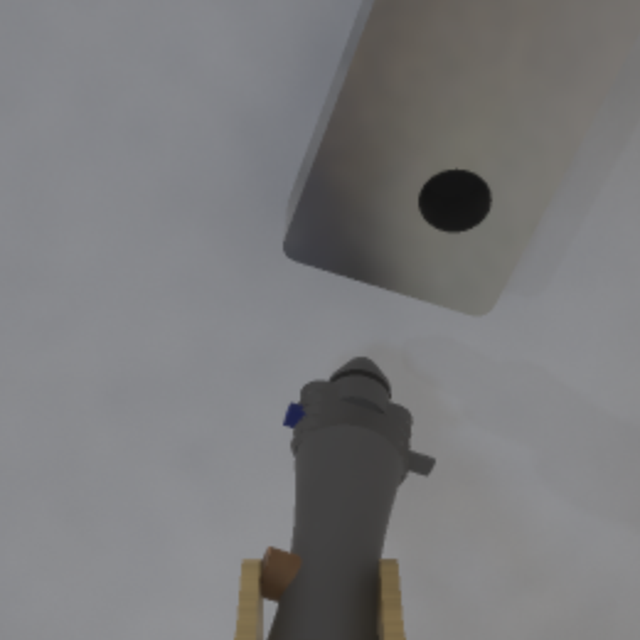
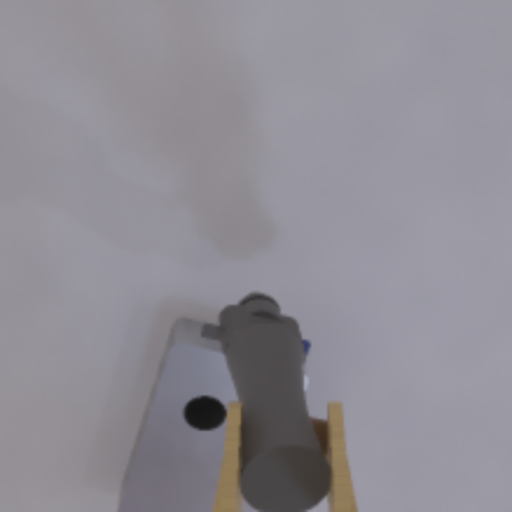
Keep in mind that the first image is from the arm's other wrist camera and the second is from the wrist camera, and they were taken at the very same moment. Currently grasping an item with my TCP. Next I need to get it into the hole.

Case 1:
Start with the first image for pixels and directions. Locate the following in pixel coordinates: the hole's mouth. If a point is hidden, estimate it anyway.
(455, 201)
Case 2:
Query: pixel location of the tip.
(362, 369)
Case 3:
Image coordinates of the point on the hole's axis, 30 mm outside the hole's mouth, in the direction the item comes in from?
(460, 336)
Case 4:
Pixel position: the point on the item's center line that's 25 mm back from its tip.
(346, 482)
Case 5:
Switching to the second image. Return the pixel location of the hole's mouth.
(205, 413)
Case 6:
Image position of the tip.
(255, 301)
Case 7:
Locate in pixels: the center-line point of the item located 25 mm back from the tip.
(266, 365)
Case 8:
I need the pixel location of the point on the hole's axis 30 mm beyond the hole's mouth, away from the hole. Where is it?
(202, 500)
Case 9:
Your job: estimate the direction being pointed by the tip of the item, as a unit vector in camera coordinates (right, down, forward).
[-0.11, -0.54, 0.83]
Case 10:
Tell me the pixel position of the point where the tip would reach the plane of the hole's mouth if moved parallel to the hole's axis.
(255, 300)
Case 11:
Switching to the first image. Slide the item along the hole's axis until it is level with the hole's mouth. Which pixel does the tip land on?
(362, 367)
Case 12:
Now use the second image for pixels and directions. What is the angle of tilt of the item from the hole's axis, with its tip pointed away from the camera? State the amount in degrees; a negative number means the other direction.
0
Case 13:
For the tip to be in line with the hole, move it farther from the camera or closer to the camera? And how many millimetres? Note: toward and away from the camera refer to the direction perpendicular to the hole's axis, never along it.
30.0 mm farther
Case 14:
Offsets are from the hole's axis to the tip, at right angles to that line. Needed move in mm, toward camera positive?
-30.0 mm
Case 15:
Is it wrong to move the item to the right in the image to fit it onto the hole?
Yes
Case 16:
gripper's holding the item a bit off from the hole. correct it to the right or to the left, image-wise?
to the left
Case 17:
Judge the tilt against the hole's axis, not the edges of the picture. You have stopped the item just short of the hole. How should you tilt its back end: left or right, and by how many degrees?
Left, 3°
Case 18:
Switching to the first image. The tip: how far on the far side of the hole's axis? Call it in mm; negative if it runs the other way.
29.2
